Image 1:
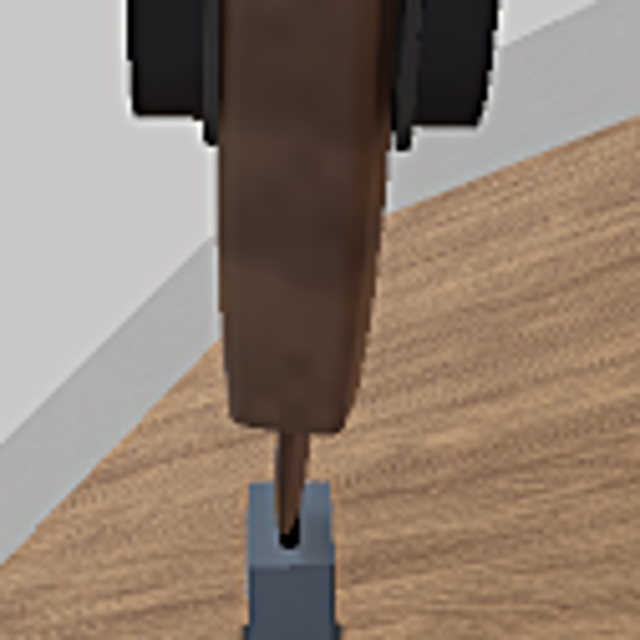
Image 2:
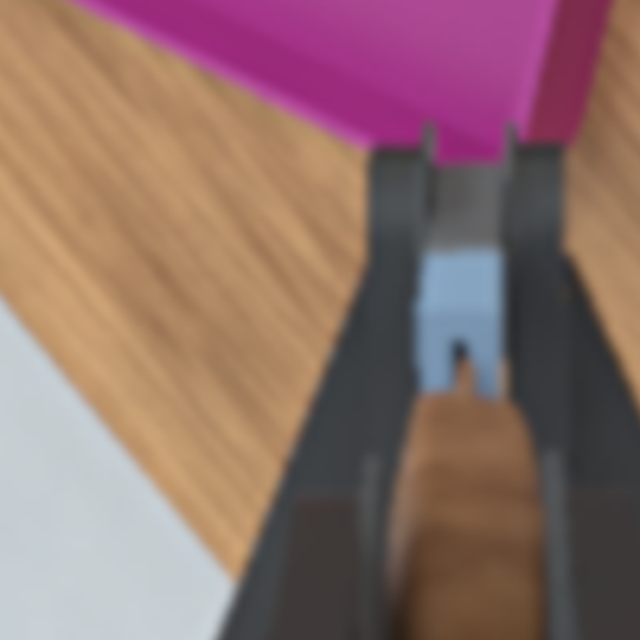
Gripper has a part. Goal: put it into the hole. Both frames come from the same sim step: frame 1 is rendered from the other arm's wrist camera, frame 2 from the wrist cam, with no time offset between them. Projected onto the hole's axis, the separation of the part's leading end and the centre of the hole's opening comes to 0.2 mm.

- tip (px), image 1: [289, 520]
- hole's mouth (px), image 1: [289, 521]
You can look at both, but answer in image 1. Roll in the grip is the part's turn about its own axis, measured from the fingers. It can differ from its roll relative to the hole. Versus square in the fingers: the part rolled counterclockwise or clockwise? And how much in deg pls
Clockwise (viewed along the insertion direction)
clockwise, 13°
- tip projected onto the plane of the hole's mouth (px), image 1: [289, 522]
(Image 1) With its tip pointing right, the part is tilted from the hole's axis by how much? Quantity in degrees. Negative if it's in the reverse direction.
-3
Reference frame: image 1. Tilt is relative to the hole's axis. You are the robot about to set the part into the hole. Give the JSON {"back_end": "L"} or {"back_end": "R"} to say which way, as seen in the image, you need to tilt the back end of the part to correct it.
{"back_end": "L"}
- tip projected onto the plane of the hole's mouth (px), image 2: [460, 383]
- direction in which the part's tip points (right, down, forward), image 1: [-0.04, 0.82, 0.57]
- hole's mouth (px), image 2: [460, 382]
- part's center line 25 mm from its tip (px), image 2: [466, 615]
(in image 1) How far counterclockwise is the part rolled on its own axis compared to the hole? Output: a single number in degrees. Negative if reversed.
-13
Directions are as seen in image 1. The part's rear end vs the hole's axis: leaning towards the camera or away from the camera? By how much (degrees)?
0°
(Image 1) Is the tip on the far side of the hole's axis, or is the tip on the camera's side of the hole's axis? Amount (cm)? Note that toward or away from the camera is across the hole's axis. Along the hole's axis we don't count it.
camera's side, 0.01 cm
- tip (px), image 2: [460, 385]
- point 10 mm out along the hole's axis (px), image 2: [453, 464]
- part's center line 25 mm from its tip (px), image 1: [308, 69]
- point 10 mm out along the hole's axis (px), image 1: [286, 358]
